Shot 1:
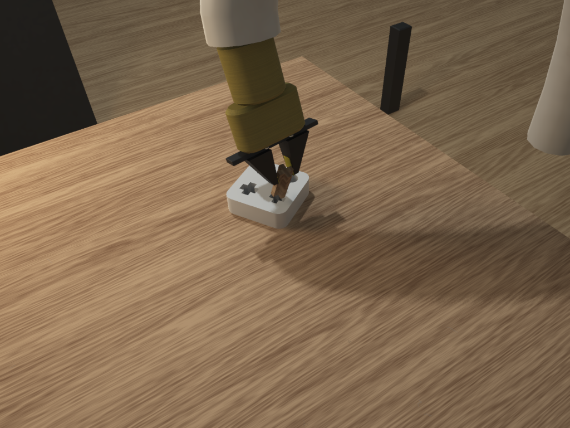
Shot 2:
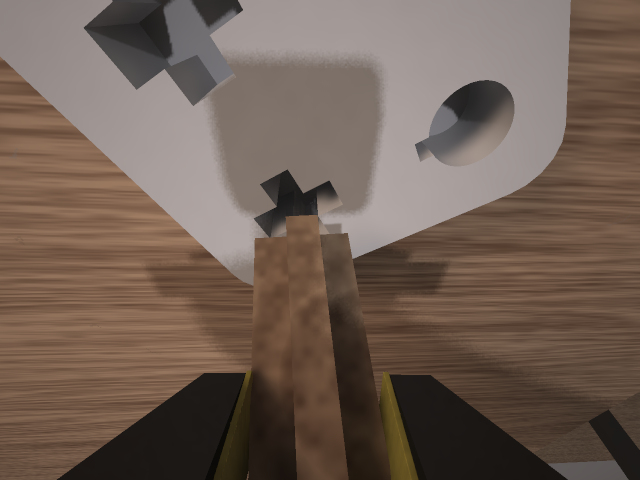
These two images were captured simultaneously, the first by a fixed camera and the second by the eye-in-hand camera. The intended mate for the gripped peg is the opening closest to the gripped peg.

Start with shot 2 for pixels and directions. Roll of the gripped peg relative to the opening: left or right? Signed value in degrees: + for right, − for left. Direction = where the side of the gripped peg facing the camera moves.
29
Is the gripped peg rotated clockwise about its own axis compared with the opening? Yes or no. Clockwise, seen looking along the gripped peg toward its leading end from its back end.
yes
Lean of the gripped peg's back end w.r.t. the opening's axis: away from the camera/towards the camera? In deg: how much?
18° away
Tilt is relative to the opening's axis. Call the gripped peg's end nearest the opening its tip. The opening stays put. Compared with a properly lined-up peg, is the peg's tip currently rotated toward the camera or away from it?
The tip is rotated 18° toward the camera.
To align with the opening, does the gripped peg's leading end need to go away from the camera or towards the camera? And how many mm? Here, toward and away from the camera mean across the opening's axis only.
1.8 mm towards
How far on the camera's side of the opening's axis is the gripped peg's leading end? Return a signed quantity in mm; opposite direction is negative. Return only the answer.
-1.8
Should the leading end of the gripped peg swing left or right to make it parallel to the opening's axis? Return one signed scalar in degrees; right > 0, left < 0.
4
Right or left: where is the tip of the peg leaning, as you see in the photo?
left
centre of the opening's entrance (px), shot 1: [277, 197]
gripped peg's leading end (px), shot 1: [278, 192]
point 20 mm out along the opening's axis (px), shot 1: [276, 185]
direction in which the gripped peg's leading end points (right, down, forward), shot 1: [-0.19, 0.52, 0.83]
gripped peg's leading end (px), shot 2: [302, 243]
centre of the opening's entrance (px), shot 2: [297, 211]
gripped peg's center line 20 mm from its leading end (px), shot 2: [309, 332]
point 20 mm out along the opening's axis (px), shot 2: [296, 267]
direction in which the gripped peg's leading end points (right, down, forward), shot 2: [-0.10, -0.85, 0.53]
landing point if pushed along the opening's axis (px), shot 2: [302, 217]
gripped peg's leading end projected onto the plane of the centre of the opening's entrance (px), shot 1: [278, 198]
